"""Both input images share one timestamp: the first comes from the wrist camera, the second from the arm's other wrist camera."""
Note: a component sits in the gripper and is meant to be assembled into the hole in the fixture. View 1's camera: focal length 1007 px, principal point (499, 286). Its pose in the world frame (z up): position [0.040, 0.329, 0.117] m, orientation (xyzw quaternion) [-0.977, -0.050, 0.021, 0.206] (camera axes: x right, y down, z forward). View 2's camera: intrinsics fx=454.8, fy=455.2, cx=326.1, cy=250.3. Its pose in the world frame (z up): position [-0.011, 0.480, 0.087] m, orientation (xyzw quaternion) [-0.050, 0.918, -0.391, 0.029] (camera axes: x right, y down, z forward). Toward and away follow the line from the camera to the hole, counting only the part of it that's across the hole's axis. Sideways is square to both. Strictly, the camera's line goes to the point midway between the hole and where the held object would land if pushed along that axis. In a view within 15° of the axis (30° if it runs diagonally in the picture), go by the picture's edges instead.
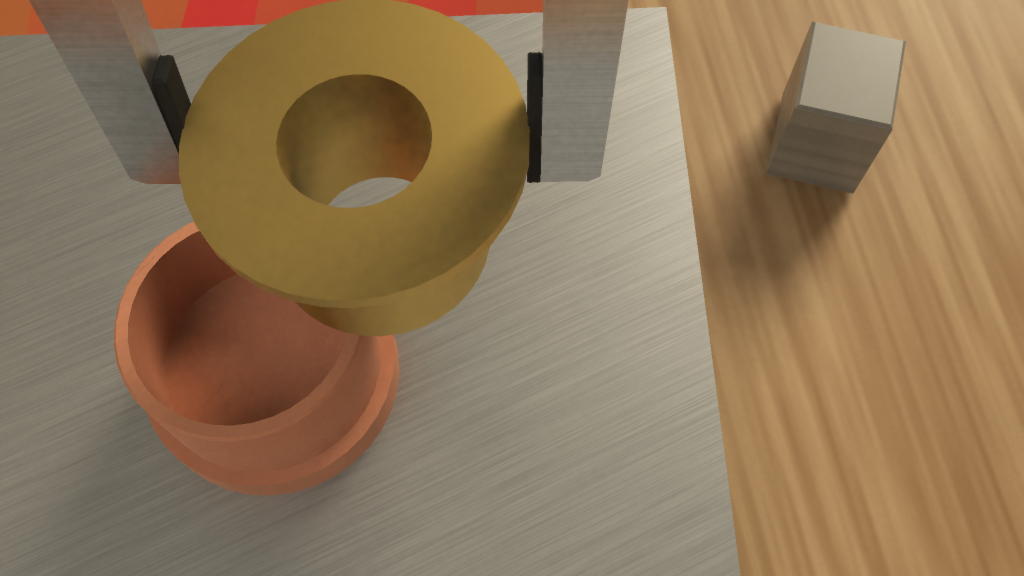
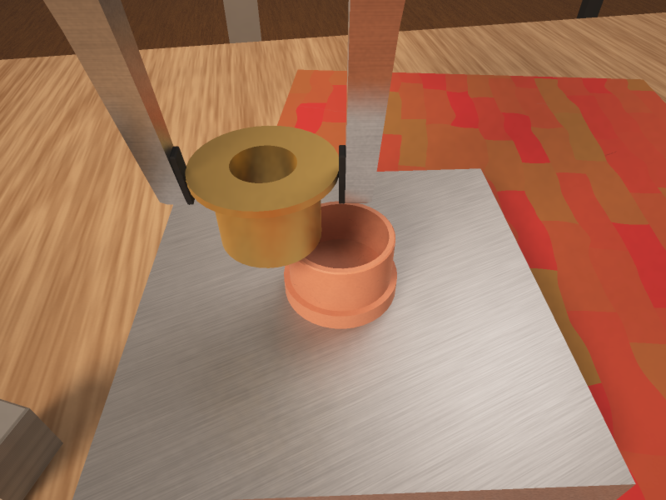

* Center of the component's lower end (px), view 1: (381, 234)
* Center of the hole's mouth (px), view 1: (239, 317)
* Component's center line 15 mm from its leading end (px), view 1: (364, 175)
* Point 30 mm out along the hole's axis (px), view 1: (166, 211)
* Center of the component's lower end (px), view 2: (271, 232)
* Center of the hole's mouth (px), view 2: (340, 233)
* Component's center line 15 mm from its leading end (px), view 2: (266, 189)
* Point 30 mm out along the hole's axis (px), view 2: (341, 148)
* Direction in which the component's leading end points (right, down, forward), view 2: [0.01, 0.72, 0.69]
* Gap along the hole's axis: 8.0 mm
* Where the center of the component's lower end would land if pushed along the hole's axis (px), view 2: (274, 252)
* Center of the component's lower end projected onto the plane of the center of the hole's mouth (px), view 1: (389, 260)

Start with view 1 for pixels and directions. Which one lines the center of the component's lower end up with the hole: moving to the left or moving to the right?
Left

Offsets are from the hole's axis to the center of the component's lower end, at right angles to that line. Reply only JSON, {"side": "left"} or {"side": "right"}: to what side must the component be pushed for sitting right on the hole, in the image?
{"side": "left"}

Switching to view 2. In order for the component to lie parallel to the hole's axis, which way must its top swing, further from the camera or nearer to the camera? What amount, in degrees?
0 degrees

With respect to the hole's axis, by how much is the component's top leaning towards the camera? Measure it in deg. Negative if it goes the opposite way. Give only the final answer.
0
